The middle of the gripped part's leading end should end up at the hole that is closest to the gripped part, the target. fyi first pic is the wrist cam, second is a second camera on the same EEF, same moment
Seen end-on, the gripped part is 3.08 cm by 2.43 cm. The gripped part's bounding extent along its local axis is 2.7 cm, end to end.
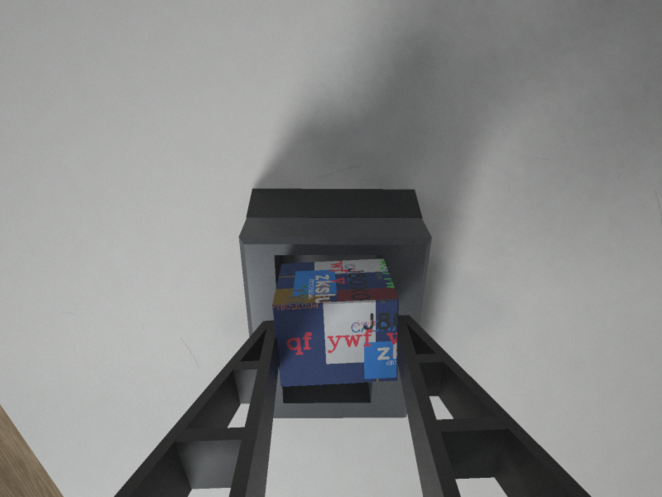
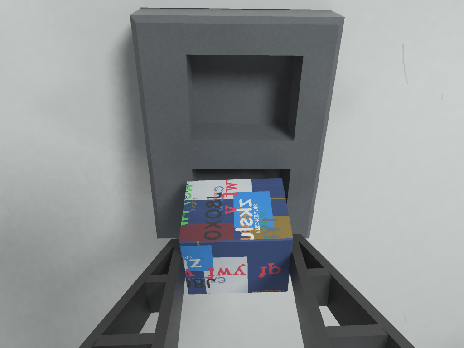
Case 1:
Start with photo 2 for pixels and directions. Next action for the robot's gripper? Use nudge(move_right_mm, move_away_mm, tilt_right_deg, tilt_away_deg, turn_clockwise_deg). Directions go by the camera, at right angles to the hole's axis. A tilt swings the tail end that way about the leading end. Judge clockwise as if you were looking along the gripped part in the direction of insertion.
nudge(1.8, 0.1, 1, -7, 3)
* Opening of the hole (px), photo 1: [328, 291]
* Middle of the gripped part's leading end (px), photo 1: [334, 296]
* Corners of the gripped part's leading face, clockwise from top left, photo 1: [281, 263], [383, 258], [383, 327], [288, 332]
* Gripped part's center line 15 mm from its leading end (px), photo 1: [335, 321]
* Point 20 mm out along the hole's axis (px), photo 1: [328, 332]
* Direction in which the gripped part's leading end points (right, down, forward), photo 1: [-0.02, -0.35, 0.94]
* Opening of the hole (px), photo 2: [240, 201]
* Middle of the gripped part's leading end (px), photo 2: [235, 206]
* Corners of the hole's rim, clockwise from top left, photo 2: [192, 168], [290, 169], [283, 230], [195, 230]
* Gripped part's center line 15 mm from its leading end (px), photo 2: [236, 238]
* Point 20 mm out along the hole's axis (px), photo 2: [243, 239]
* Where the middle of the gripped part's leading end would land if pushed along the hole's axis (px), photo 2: [235, 201]
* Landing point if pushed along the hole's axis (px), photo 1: [333, 291]
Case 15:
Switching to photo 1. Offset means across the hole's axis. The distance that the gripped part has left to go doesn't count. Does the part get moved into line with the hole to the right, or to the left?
left
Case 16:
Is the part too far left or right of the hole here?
right
